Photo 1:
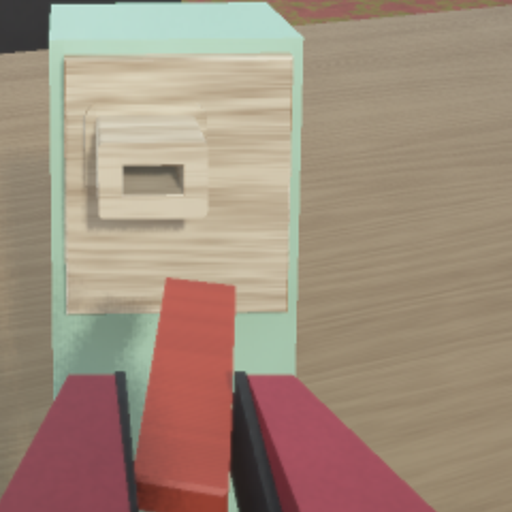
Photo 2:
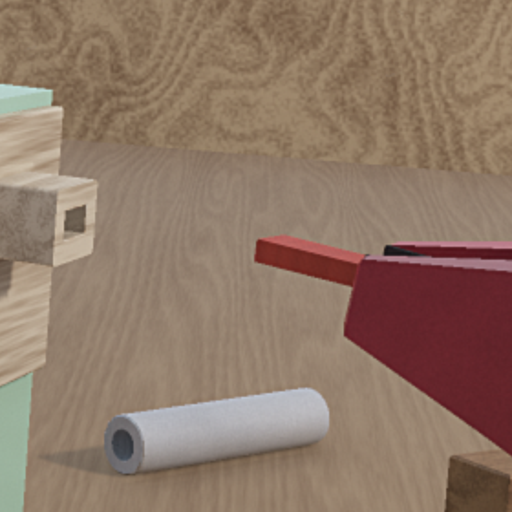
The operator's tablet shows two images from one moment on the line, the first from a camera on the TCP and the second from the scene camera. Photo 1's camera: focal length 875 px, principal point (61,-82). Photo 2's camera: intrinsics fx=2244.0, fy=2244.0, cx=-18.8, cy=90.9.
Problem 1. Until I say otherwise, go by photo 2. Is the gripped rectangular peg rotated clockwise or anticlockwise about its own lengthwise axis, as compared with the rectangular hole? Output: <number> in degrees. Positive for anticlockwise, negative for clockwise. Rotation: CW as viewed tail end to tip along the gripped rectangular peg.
-1
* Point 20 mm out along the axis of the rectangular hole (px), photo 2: (181,237)

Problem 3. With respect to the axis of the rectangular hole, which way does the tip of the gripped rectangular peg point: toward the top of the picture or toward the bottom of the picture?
Up

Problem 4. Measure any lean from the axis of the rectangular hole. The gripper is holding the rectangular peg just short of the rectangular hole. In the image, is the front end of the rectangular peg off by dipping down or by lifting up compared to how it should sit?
up
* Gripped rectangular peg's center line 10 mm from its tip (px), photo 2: (318,260)
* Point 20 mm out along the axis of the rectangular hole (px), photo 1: (167,237)
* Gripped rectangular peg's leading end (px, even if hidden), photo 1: (200,293)
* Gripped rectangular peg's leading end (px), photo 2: (267,247)
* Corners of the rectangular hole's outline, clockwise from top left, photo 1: (123,166), (183,165), (183,195), (123,195)
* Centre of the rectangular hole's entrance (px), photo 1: (153,180)

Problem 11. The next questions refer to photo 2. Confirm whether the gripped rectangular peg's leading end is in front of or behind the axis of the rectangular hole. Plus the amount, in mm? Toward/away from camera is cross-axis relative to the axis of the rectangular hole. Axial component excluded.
2.7 mm behind
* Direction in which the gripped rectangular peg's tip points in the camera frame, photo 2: [-0.79, -0.18, 0.59]
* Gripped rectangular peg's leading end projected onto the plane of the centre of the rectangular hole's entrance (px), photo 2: (81,221)
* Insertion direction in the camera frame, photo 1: [0.00, -0.12, 0.99]
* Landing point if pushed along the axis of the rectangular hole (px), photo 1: (168,181)

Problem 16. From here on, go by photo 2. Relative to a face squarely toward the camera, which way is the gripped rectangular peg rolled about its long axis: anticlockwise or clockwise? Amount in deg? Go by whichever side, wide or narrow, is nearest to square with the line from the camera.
12° anticlockwise
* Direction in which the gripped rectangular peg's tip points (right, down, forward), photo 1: [0.21, -0.18, 0.96]

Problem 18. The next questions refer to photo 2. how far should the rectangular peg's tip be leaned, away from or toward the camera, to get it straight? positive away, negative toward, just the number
-11°

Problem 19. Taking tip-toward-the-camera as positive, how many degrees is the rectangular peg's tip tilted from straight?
-11 degrees
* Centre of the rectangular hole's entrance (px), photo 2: (75,222)
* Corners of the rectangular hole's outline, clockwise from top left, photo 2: (65,211), (87,204), (85,233), (63,240)
